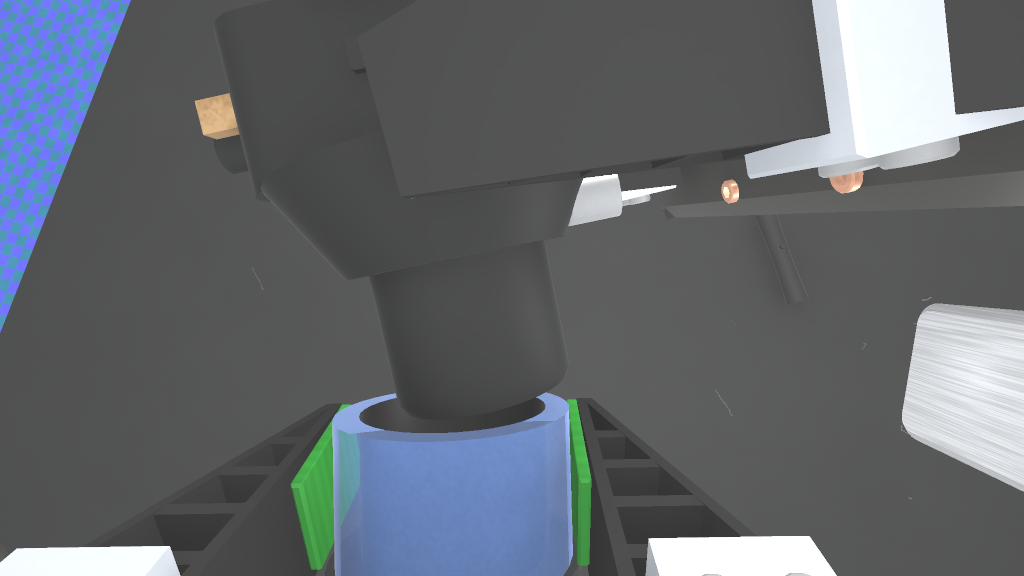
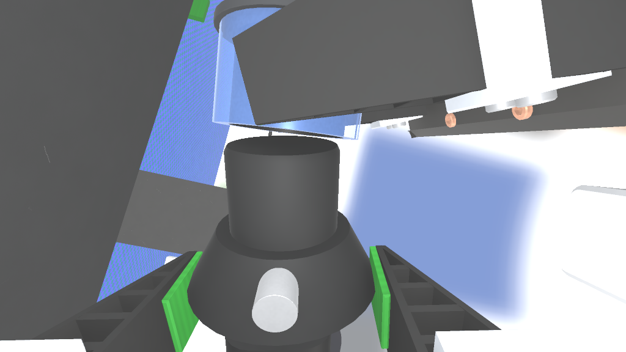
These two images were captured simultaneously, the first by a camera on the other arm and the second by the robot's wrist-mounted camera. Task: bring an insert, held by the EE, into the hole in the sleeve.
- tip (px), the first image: (486, 386)
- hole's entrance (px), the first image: (454, 407)
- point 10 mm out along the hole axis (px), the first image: (453, 351)
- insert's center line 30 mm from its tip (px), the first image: (450, 222)
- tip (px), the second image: (283, 143)
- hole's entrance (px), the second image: (287, 131)
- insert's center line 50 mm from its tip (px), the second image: (285, 297)
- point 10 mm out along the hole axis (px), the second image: (283, 165)
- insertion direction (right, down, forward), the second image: [0.12, -0.99, -0.11]
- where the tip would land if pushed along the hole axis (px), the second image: (284, 130)
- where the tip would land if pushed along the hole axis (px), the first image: (486, 406)
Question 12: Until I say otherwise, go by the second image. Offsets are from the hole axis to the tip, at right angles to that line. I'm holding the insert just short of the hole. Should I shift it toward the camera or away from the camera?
I should shift it away from the camera.
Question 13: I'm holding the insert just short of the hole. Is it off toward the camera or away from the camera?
It's off toward the camera.
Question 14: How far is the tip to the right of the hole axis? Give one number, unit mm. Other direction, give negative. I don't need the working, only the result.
-1
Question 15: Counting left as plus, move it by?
-1 mm
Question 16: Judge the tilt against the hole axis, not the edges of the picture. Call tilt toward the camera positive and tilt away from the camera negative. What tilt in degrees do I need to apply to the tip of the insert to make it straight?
-9.7°
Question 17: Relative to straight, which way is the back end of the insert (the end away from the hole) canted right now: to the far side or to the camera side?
Far side
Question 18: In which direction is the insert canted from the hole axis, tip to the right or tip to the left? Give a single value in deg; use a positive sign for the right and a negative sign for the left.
-6.8
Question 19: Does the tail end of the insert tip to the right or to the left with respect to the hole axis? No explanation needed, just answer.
right
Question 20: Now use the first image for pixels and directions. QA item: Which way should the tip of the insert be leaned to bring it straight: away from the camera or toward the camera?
The tip should be leaned 4.8° toward the camera.
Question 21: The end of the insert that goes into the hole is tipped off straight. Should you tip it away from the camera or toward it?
toward
